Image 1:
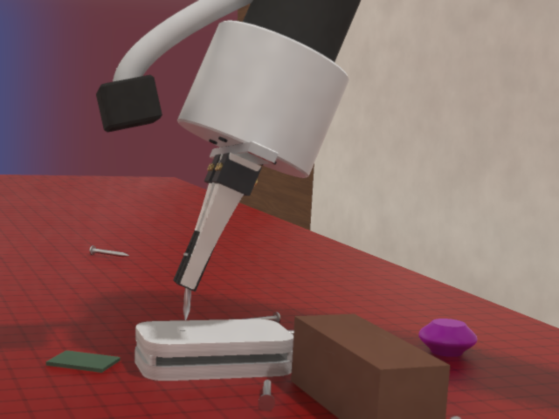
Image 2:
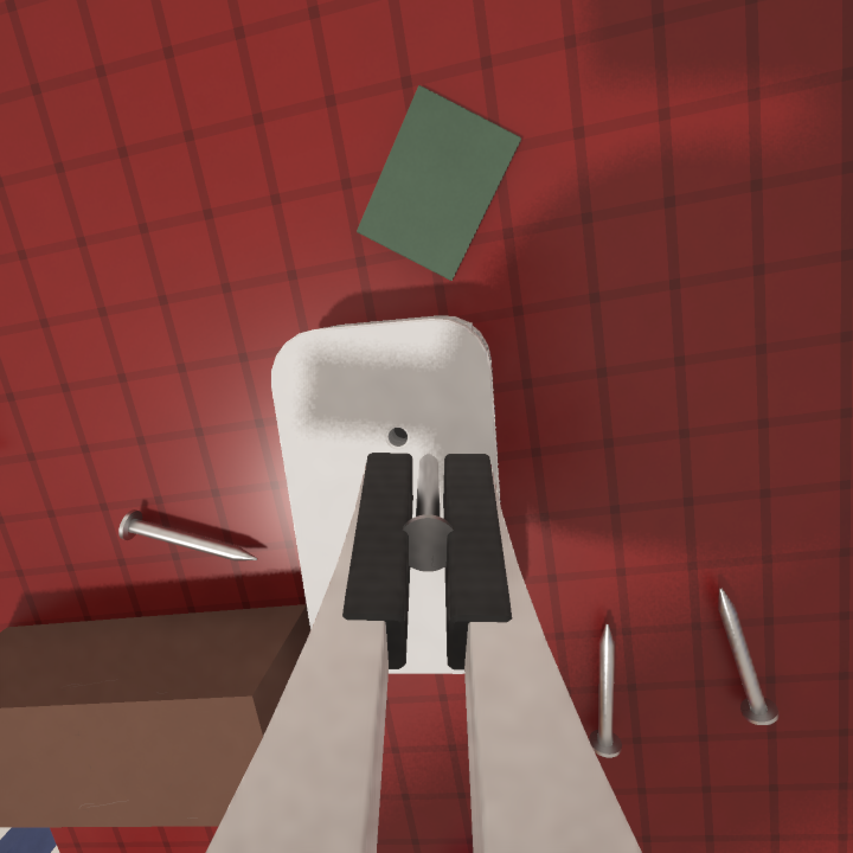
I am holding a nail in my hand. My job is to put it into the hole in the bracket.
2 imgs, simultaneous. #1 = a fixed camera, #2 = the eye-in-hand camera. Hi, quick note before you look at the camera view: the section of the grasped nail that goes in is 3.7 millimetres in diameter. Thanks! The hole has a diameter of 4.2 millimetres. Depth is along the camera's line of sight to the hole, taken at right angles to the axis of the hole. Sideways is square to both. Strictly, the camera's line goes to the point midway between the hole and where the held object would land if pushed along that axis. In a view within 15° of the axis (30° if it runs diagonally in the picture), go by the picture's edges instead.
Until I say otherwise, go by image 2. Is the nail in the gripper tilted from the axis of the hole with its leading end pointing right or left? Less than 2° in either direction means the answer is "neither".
Left

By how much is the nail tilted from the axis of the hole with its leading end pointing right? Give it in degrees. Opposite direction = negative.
-7

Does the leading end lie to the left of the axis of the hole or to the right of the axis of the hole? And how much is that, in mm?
7 mm right
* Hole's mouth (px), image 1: [182, 329]
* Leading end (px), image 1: [185, 320]
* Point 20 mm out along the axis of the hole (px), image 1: [184, 293]
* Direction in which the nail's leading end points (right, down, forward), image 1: [-0.08, 1.00, 0.01]
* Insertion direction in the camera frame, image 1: [-0.06, 0.99, 0.13]
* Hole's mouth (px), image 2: [397, 437]
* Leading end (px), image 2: [428, 454]
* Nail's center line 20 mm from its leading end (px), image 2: [428, 495]
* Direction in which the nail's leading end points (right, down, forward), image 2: [0.01, -0.29, 0.96]
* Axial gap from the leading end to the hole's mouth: 4 mm
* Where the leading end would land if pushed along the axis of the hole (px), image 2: [430, 448]
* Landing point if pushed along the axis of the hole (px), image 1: [185, 326]
